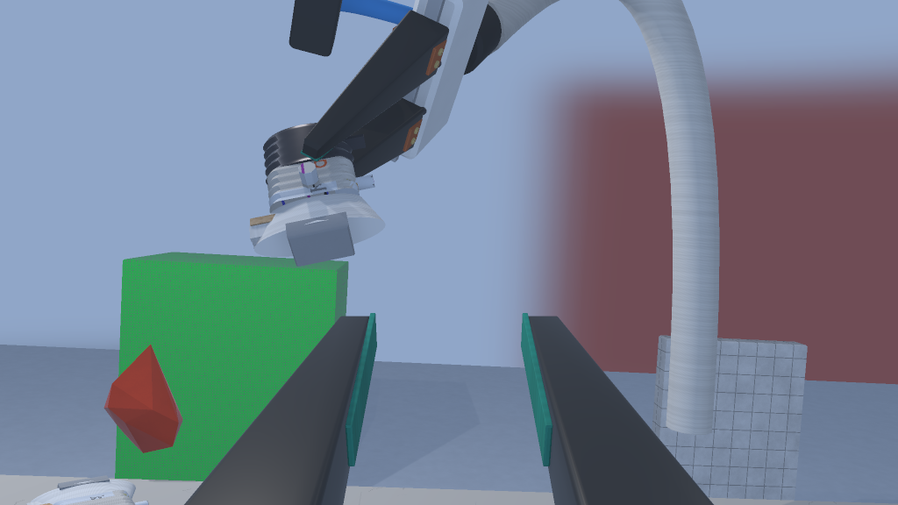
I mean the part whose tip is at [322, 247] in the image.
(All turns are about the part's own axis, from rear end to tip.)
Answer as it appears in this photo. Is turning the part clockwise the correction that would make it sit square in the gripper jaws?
yes
